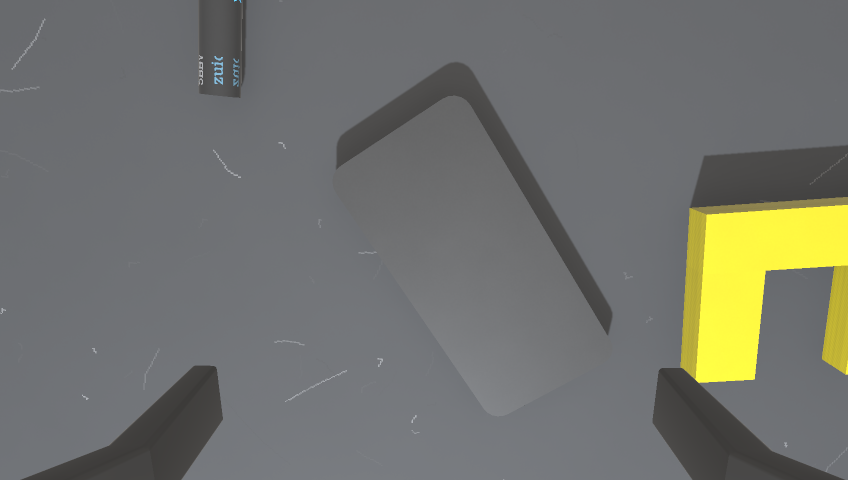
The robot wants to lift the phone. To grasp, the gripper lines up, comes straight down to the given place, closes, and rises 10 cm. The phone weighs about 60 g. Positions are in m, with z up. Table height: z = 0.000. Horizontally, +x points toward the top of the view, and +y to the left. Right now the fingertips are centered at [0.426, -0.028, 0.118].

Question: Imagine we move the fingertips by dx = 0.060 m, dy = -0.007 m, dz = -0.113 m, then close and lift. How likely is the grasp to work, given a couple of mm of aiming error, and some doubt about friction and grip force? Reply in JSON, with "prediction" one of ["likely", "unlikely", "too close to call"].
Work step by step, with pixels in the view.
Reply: Open fingertips: [334, 114] and [572, 112]
Their height above the table: 0.005 m
Way in: clear.
The fingers overlap it by 0.003 m from their tips.
They meet a corner or a slope.
That's too steep for friction to hold.
Answer: {"prediction": "unlikely"}
